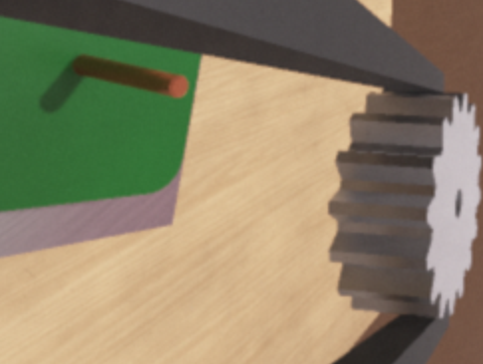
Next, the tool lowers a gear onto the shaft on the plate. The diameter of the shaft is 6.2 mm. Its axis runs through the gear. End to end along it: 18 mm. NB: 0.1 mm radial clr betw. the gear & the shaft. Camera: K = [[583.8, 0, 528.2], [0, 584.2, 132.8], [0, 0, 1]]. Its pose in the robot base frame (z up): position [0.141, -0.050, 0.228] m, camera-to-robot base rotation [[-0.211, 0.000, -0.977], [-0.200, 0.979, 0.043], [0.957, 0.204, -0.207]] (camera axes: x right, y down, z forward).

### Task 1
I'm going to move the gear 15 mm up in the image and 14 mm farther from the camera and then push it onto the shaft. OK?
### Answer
No. Swing the gear's rear end 9° down in the image and 4° closer to the camera, pivoting on its leading end. Then make that move, and guide it straight on.
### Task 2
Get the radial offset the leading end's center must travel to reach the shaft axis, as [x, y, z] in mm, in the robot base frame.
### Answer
[-16.5, -12.6, 0.0]
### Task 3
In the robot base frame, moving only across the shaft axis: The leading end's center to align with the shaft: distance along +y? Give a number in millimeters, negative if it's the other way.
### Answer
-13
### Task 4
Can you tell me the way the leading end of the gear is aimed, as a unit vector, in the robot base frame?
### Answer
[0.10, 0.14, -0.98]
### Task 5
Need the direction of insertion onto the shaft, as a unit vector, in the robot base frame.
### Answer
[0.00, 0.00, -1.00]
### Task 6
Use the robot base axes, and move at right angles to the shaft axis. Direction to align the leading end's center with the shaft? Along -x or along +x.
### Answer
-x
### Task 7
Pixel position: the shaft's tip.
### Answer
x=180, y=86
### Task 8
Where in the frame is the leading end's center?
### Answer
x=376, y=197
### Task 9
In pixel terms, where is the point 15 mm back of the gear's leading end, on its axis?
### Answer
x=443, y=202
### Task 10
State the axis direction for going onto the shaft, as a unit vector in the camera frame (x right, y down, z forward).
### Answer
[-0.96, -0.20, 0.21]
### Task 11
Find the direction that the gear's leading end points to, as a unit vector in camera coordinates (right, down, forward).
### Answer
[-0.99, -0.06, 0.11]
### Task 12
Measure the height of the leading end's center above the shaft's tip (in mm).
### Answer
70 mm
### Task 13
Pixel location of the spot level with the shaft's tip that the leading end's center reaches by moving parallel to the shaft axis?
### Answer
x=118, y=132
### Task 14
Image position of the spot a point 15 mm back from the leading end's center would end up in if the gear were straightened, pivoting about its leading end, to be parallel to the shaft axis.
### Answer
x=439, y=213
